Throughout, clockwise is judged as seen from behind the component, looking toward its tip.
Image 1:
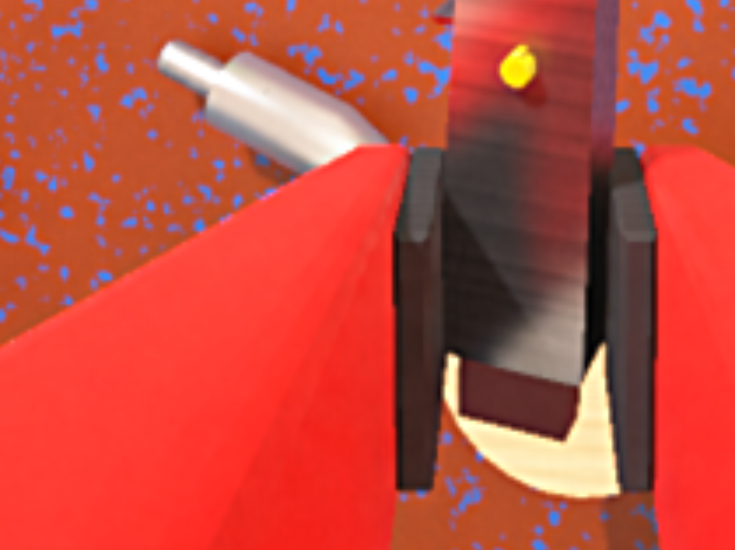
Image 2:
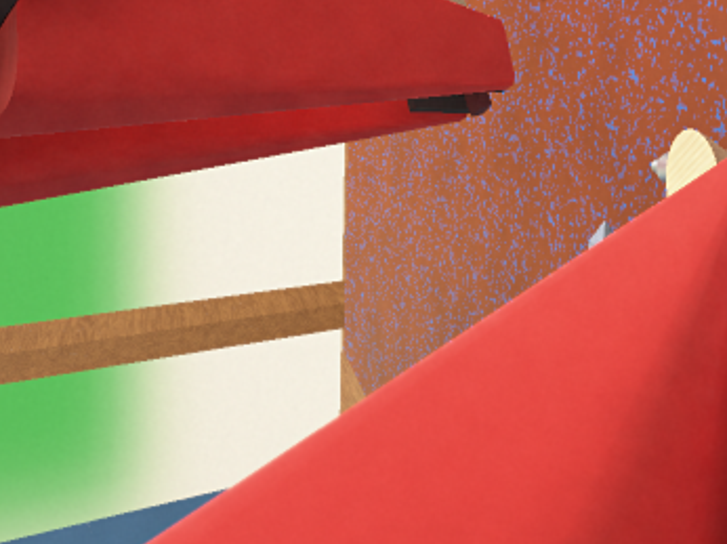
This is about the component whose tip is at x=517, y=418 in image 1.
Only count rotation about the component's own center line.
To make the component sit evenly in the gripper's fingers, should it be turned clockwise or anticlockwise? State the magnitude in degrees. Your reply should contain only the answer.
Anticlockwise, 18°
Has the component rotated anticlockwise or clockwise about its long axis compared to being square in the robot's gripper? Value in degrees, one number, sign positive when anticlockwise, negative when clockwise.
-18
